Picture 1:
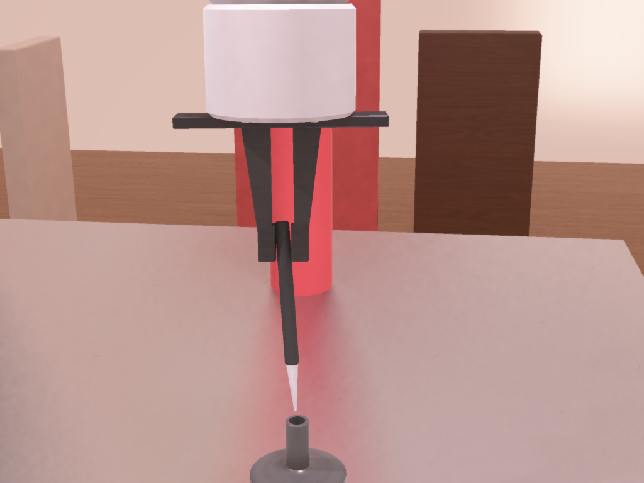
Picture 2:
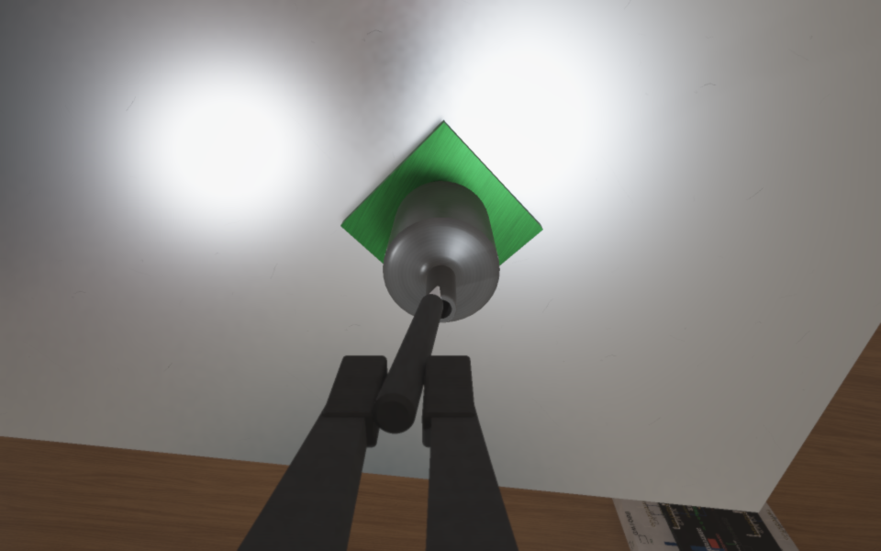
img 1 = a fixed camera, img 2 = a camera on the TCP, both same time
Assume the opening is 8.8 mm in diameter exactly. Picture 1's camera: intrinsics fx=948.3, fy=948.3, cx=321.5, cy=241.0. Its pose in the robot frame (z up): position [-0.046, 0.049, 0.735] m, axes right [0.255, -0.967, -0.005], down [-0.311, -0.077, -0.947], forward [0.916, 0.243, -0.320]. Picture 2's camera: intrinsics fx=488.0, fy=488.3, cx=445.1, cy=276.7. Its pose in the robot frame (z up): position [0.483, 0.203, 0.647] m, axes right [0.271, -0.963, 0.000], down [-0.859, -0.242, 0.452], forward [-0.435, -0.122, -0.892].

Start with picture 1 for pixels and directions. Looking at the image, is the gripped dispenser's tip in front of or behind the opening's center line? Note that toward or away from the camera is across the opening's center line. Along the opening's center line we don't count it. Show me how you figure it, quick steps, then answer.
Picture 1: tip at (295, 411), opening at (297, 420)
Picture 2: tip at (437, 287), opening at (440, 309)
Let g be the gap along the axis, d the offset away from picture 1's camera, and s the offset to the right in picture 1
s ≈ -0.9 mm
In picture 1 it looks 5.1 mm out along the axis: 0.87 g + 0.49 d = 5.1
In picture 2 it looks -8.2 mm out along the axis: 0.51 g - 0.86 d - 0.03 s = -8.2
Solving: g = 0.4 mm, d = 9.8 mm
=> Behind
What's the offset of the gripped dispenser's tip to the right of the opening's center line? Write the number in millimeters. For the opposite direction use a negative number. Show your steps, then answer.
Tip at (295, 411), opening at (297, 420)
Gap along the axis ≈ 0.3 mm
Pushed straight in, it lands at (295, 411)
Its miss has a component of 1.6 px to the left
Scale that way ≈ 1.84 px/mm
Offset = 1.6 / 1.84 = 0.9 mm
=> -0.9
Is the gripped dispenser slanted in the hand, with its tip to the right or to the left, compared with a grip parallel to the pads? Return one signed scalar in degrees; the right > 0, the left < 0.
3
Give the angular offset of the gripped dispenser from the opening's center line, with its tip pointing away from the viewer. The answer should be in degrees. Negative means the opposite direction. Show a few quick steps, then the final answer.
If it were straight, the gripped dispenser would be seen about 61° from end-on
It's seen about 77° from end-on
Its rear end leans 77 - 61 = 16° away from the viewer, so its tip points toward the viewer
=> -16
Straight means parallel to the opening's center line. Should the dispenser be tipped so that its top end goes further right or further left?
right
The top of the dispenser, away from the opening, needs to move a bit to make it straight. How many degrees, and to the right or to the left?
3° to the right
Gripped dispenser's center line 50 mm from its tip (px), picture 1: (288, 320)
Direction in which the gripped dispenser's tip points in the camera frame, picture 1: [0.07, 1.00, 0.05]
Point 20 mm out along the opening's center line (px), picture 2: (440, 337)
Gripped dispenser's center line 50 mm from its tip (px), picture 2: (424, 325)
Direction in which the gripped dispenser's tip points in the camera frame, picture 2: [0.06, -0.19, 0.98]
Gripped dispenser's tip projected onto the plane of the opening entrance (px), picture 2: (437, 287)
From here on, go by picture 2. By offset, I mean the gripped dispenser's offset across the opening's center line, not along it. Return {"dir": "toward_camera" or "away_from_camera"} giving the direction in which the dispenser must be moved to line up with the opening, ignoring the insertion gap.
{"dir": "away_from_camera"}
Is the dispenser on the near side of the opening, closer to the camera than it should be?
Yes
